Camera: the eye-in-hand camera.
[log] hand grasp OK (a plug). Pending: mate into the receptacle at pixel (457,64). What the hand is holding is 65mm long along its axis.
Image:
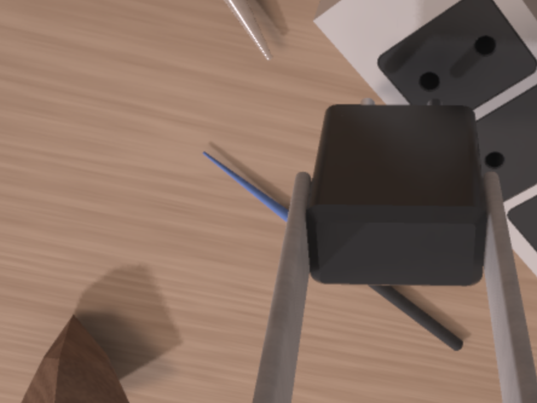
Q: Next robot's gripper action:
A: Swing the plug's tail end 2.2° to the left, pivoting on its tip. Twist it 37.7° anticlockwise, as seen from its tail end. Move the plug 15 mm to the right and 10 mm toward the viewer. Then slide it straight in.

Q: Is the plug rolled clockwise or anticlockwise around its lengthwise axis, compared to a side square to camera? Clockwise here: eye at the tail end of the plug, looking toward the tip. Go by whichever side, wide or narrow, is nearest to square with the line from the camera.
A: anticlockwise
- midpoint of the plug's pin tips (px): (401, 104)
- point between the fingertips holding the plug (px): (397, 203)
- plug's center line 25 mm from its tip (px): (399, 152)
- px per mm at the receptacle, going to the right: 3.6
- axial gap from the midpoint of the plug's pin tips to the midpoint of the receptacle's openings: 7 mm
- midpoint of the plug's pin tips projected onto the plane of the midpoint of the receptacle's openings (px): (402, 91)
